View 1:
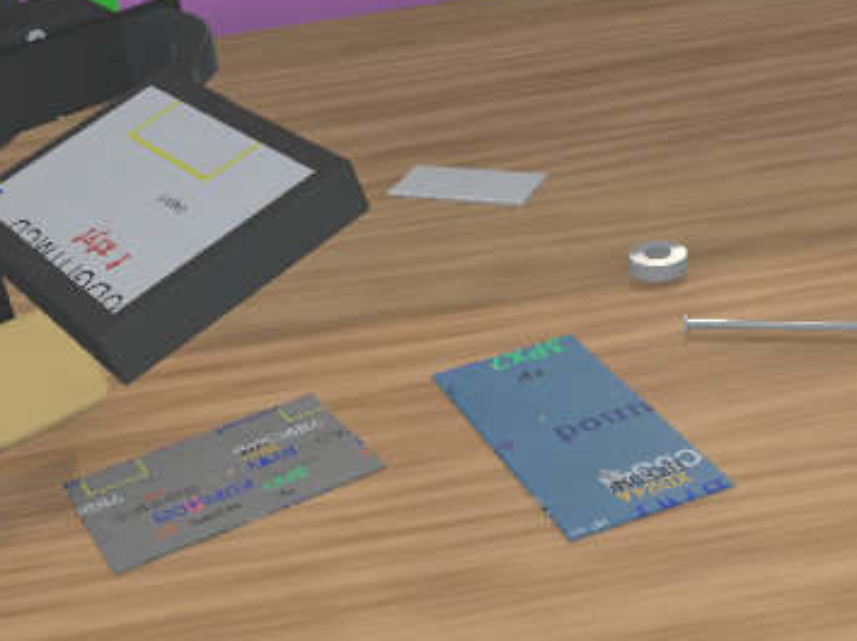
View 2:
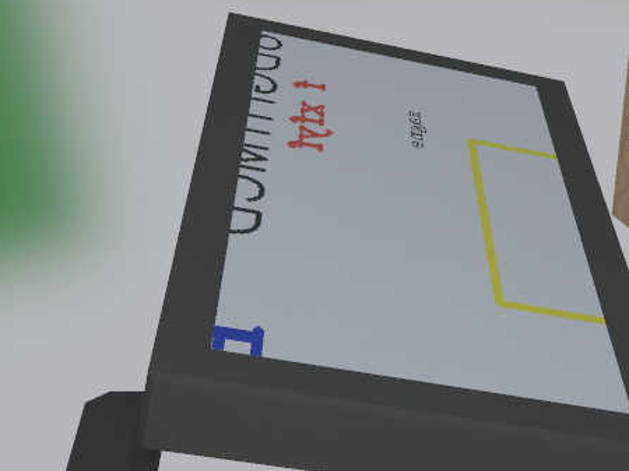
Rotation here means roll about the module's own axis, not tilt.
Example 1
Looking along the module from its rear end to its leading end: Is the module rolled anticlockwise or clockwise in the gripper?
clockwise
